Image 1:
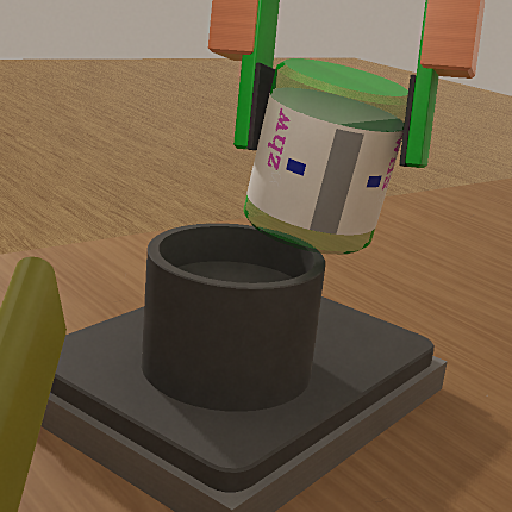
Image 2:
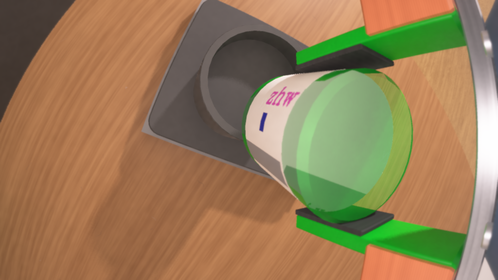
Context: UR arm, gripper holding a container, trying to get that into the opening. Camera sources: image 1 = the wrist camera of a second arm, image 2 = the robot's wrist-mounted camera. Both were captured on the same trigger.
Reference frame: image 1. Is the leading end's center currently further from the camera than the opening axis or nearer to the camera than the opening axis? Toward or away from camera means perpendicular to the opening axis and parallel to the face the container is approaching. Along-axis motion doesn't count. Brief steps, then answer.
Image 1: leading end at (306, 228), opening at (237, 252)
Image 2: leading end at (287, 124), opening at (262, 81)
Let g be the gap along the axis, d the offset away from image 1's camera, and s the offset to the right in image 1
s ≈ 22.2 mm
In image 1 it looks 10.1 mm out along the axis: 0.94 g + 0.35 d - 0.01 s = 10.1
In image 2 it looks 1.9 mm out along the axis: 0.38 g + 0.9 d - 0.21 s = 1.9
Solving: g = 9.8 mm, d = 3.1 mm
Answer: further
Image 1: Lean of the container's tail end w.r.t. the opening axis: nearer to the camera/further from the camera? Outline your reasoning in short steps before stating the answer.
If it were straight, the container would be seen about 72° from end-on
It's seen about 70° from end-on
Its tail end leans 72 - 70 = 2° nearer to the camera, so its leading end points further from the camera
Answer: nearer
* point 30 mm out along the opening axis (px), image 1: (245, 165)
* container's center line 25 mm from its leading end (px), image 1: (325, 157)
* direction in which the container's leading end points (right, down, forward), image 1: [-0.22, 0.89, 0.39]
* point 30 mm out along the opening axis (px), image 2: (290, 68)
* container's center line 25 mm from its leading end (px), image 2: (318, 134)
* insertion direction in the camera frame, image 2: [-0.29, -0.06, 0.95]
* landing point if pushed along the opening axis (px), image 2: (278, 124)
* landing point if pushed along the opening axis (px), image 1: (302, 256)
